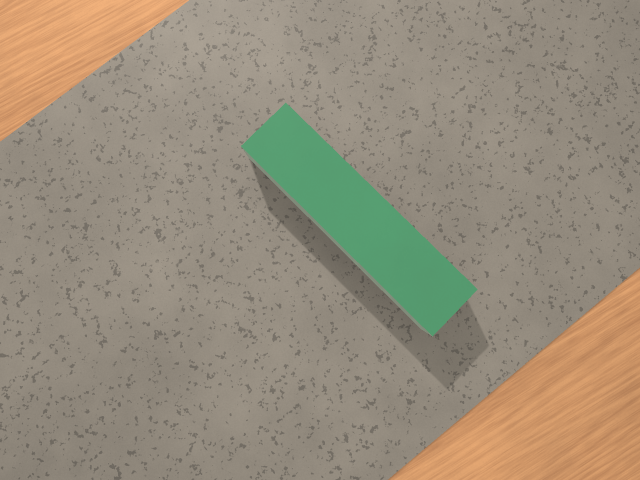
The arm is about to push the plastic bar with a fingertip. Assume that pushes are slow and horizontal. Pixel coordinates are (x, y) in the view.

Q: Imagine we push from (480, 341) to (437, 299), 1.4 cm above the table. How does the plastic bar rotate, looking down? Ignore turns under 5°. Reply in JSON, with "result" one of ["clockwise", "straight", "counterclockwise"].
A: {"result": "straight"}
